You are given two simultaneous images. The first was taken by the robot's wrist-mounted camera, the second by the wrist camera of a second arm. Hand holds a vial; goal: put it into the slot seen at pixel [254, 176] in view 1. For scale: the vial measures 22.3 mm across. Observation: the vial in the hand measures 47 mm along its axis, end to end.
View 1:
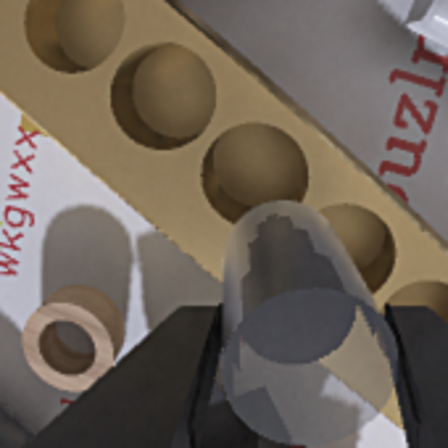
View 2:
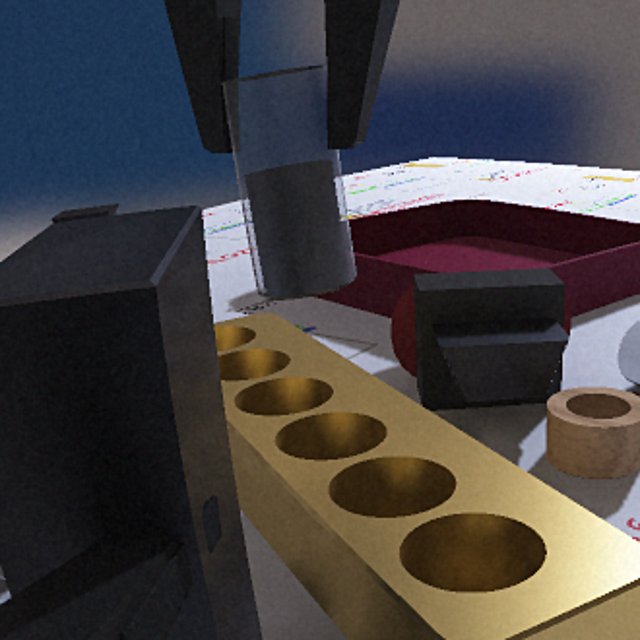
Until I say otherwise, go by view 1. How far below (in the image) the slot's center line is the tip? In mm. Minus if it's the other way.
9.6
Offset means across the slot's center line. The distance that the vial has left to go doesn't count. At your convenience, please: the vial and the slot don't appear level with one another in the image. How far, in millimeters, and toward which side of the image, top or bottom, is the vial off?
Toward the bottom, 9.6 mm
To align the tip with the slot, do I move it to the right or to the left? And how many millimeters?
7.2 mm left
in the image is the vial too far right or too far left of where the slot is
too far right
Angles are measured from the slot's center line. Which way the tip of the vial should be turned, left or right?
It should be turned to the right.
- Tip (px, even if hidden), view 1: (282, 256)
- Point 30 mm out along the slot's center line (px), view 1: (243, 206)
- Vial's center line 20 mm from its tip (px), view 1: (291, 293)
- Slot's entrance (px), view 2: (330, 434)
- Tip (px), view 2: (307, 287)
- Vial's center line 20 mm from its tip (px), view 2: (293, 198)
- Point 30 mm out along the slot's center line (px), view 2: (320, 304)
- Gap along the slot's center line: 30.8 mm
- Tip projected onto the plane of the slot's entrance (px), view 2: (318, 415)
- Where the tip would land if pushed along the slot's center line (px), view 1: (286, 216)
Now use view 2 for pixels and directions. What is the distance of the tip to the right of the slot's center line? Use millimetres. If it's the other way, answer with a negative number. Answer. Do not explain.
-2.4
